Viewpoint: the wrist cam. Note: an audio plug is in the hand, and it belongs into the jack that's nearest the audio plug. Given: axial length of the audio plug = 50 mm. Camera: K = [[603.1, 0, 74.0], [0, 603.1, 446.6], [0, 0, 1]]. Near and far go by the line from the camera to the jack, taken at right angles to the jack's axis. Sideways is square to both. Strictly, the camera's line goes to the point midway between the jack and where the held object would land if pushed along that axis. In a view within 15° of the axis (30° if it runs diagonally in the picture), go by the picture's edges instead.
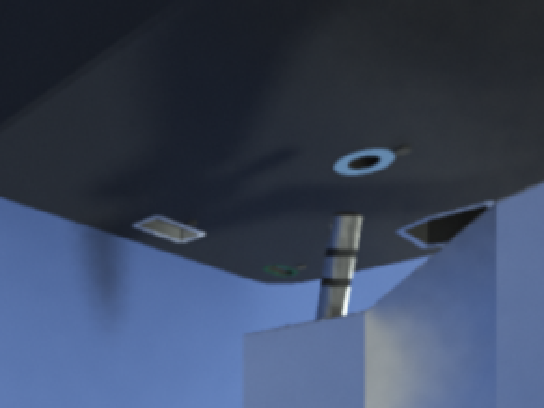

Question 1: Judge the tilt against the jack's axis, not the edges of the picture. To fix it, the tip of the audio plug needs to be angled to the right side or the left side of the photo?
It needs to be angled to the left side.
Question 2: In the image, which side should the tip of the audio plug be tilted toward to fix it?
Left
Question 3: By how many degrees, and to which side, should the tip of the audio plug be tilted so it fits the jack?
10° to the left
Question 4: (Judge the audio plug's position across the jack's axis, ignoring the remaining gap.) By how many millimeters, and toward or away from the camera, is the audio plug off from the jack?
9.9 mm toward the camera.
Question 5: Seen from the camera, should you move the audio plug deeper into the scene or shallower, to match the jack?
Deeper
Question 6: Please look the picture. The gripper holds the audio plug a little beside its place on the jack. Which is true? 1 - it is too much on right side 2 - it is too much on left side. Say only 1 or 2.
2
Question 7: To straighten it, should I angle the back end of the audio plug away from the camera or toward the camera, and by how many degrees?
Toward the camera, 15 degrees
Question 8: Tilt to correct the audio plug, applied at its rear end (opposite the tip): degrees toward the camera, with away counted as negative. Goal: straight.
15°
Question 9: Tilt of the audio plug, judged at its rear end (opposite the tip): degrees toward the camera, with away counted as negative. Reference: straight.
-15°
